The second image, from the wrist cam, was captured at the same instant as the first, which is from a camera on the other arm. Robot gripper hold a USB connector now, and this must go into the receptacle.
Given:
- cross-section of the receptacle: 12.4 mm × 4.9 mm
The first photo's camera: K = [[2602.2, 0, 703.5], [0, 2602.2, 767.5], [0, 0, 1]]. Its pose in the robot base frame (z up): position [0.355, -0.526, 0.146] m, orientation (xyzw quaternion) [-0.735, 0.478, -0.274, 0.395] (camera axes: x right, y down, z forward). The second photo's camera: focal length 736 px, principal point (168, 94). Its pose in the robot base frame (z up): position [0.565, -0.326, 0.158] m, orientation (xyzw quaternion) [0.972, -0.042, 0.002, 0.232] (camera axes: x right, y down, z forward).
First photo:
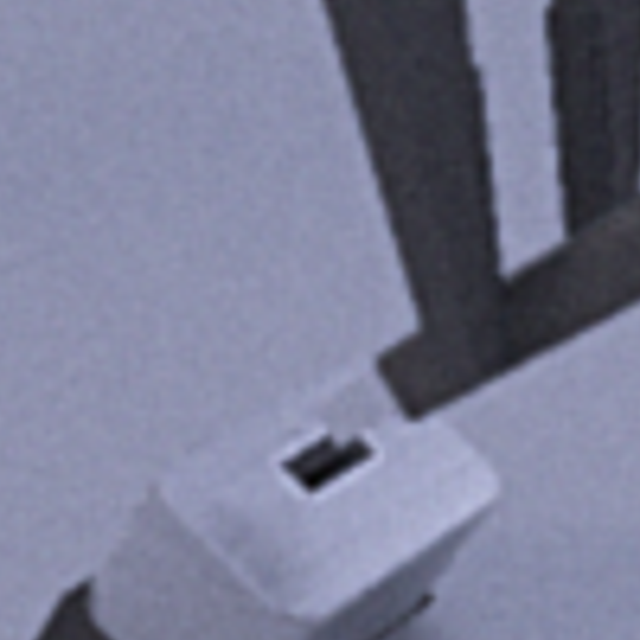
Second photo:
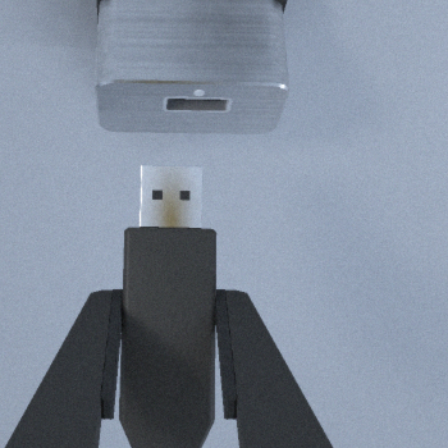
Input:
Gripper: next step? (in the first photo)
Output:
Swing the USB connector's back end 19° left and 6° to the far side, pivoting on its tip. Twist it 2° clockwise, as seen from its back end. Move the USB connector 0.6 mm right and 5.2 mm to the far side. Then guide it straight in.
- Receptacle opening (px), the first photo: (328, 459)
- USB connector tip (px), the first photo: (359, 404)
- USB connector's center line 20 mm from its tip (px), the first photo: (491, 330)
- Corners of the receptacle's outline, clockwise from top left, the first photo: (275, 464), (347, 421), (379, 453), (309, 498)
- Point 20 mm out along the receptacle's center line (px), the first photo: (411, 336)
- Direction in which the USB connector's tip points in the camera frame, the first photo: [-0.72, 0.26, 0.65]
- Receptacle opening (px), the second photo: (197, 104)
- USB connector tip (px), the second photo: (171, 165)
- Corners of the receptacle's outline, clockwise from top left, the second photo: (167, 98), (228, 99), (226, 110), (166, 109)
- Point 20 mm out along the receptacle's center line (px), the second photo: (199, 197)
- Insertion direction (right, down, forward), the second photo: [0.00, -0.88, 0.48]
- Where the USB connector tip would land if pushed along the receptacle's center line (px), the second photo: (171, 106)
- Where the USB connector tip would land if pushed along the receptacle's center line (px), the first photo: (305, 484)
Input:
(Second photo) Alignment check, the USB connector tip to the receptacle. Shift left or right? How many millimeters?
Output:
5.2 mm right
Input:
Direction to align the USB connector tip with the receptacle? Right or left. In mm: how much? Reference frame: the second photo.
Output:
5.2 mm right
